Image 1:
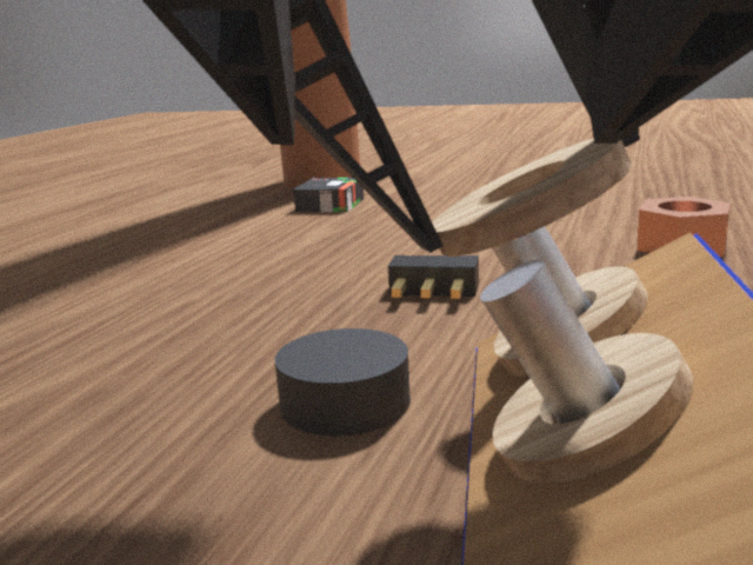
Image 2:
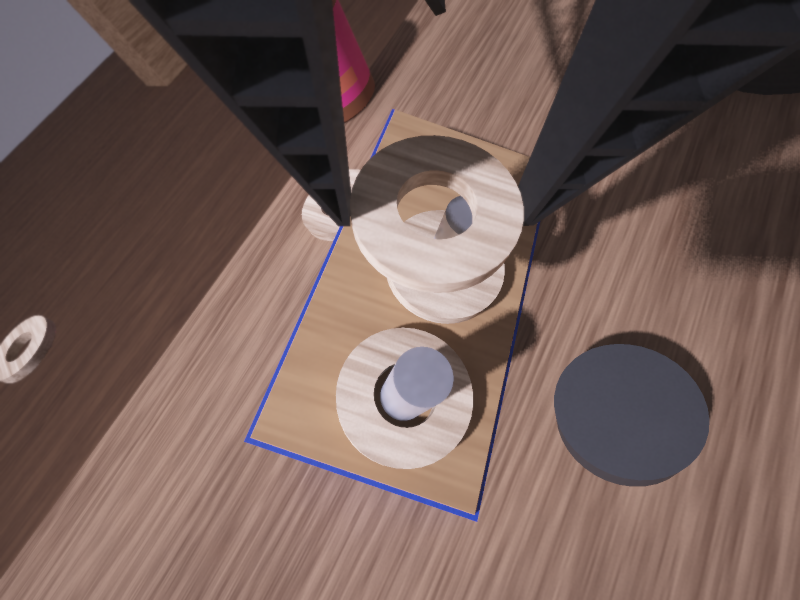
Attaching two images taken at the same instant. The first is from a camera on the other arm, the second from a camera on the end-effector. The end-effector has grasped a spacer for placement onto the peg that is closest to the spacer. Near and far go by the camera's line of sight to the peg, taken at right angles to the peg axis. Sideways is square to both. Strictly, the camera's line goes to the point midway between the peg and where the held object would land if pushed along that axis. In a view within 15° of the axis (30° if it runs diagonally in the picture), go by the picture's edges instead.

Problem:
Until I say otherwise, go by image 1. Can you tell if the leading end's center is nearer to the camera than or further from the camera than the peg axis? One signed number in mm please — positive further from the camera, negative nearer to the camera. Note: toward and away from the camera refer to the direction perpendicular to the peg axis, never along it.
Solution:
+10.1
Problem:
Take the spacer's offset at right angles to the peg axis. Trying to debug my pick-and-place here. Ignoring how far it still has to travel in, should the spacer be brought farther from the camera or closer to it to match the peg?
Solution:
Closer
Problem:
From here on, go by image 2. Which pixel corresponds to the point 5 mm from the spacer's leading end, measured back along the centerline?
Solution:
(436,206)
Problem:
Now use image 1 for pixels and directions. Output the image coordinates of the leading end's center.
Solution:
(532,207)
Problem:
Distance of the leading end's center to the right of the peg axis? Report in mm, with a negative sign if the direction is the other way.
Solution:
+12.3
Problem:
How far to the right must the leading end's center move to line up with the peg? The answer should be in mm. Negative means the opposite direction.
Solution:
-12.3
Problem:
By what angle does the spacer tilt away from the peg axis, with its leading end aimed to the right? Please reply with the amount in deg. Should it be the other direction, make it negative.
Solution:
-5
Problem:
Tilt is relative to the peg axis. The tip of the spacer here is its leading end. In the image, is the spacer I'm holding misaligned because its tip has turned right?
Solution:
No
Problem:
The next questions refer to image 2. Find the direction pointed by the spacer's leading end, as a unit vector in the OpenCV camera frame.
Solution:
[-0.04, 0.36, 0.93]
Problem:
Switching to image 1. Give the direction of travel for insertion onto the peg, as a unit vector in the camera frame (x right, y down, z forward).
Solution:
[0.54, 0.82, 0.19]
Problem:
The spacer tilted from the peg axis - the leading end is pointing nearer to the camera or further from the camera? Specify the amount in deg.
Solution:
Nearer, 1°
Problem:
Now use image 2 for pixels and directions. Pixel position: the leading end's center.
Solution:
(434,216)
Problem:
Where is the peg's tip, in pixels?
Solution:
(470,216)
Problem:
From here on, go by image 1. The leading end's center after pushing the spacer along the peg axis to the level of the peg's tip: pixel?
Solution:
(553,242)
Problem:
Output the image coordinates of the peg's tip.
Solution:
(511,280)
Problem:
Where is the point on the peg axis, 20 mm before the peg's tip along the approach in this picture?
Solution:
(465,204)
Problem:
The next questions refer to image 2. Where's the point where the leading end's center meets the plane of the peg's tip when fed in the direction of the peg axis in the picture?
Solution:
(427,233)
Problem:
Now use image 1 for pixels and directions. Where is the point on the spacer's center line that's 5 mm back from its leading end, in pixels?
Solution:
(523,188)
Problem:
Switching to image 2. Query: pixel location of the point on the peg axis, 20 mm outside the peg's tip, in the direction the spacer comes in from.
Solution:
(492,175)
